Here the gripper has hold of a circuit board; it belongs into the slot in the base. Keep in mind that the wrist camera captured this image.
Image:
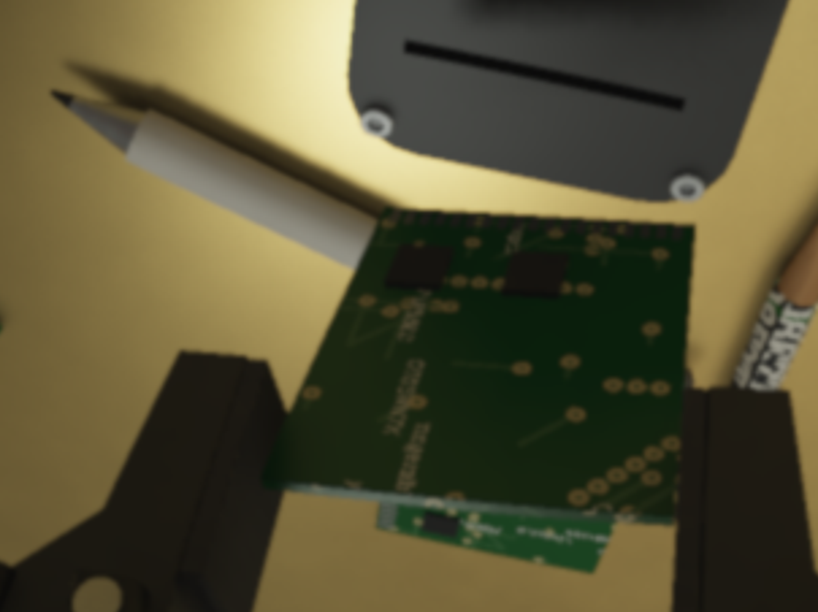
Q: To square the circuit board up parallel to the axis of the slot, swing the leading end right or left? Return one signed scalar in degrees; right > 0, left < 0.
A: -3
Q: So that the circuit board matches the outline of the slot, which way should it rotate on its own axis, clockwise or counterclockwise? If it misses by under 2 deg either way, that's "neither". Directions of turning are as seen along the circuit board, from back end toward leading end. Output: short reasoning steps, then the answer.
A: Across its leading end, its midline runs from (387, 210) to (695, 228)
Matched to the slot, that would run from (387, 182) to (690, 256)
So it's rolled about 12° counterclockwise
So: Clockwise
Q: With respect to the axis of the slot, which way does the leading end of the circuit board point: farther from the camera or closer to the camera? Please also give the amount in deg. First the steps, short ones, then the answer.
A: If it were straight, the circuit board would be seen about 40° from end-on
It's seen about 34° from end-on
Its back end leans 40 - 34 = 6° closer to the camera, so its leading end points farther from the camera
So: Farther, 6 deg
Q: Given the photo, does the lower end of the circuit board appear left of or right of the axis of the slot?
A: Right
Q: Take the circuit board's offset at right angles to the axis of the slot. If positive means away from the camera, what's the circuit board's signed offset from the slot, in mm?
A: +4.7 mm
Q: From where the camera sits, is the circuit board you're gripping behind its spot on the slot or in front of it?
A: Behind
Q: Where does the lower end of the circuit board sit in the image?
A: (538, 219)
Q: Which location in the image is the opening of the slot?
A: (544, 74)
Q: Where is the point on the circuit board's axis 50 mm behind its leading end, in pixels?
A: (460, 504)
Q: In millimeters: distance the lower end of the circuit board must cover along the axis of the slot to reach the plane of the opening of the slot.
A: 26.0 mm
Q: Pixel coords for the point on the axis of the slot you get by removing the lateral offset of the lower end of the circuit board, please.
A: (521, 186)
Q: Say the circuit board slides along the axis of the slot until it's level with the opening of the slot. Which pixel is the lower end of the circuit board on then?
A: (558, 105)
